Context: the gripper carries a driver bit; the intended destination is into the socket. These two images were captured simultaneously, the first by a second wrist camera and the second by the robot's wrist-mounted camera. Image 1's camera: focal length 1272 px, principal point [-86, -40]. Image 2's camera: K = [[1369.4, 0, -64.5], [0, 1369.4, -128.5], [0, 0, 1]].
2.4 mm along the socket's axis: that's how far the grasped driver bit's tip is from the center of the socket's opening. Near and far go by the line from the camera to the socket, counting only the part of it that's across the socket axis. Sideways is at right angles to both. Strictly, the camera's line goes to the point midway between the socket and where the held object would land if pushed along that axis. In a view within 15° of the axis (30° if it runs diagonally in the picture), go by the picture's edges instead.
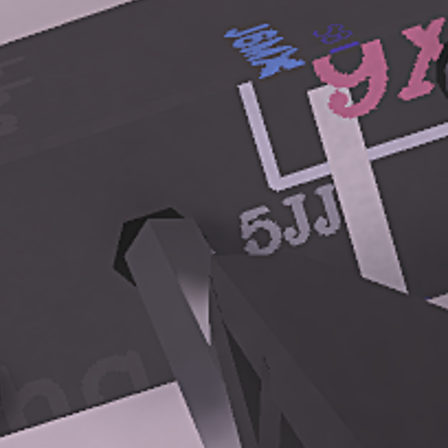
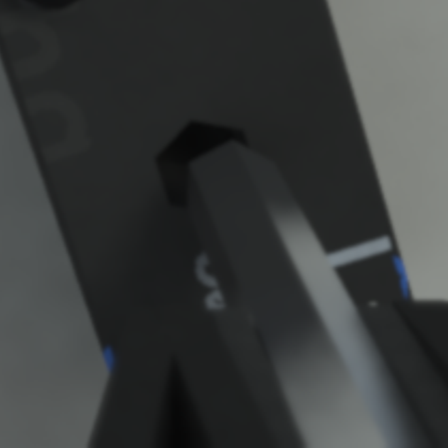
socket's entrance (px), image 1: [159, 252]
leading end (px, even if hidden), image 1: [168, 252]
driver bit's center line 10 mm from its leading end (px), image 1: [200, 317]
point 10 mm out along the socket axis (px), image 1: [188, 313]
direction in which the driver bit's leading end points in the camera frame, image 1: [-0.03, -0.23, 0.97]
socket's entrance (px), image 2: [206, 167]
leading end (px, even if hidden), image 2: [229, 182]
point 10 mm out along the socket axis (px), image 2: [238, 231]
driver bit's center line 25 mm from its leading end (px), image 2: [325, 389]
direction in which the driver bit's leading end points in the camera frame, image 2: [0.00, -0.22, 0.97]
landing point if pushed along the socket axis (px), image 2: [221, 168]
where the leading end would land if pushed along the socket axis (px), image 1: [161, 238]
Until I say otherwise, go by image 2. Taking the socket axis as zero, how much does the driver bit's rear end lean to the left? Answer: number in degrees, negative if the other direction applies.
1
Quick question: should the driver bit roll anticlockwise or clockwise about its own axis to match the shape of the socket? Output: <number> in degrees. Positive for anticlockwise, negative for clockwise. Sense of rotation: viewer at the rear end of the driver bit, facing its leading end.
18
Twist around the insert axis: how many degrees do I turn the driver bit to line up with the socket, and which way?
18°, counterclockwise
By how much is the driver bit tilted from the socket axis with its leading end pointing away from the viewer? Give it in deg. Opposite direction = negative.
0
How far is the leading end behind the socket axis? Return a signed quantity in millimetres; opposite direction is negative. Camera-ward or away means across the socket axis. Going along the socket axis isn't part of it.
0.6
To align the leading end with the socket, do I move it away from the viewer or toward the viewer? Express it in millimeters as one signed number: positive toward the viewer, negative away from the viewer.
0.6
